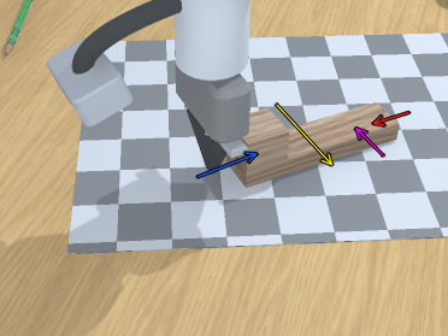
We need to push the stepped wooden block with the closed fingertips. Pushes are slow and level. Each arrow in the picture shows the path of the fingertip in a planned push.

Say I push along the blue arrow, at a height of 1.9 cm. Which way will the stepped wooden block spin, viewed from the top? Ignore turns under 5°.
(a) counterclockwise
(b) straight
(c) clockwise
b
